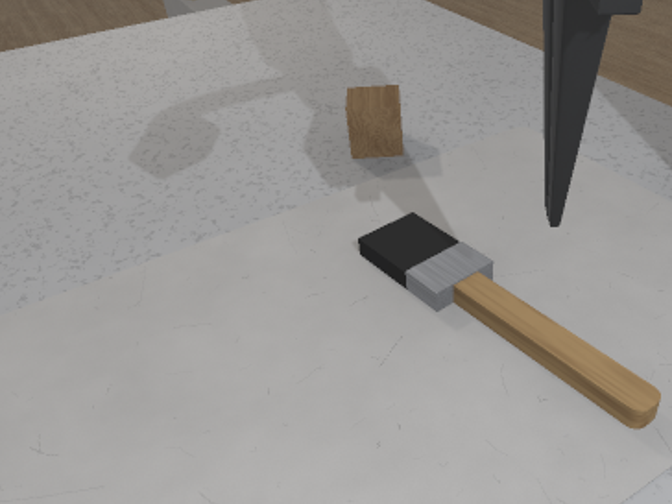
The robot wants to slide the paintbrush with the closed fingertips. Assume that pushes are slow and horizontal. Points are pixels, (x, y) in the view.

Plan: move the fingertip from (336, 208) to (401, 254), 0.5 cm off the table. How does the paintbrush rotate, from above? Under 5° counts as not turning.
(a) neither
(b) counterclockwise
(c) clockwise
a
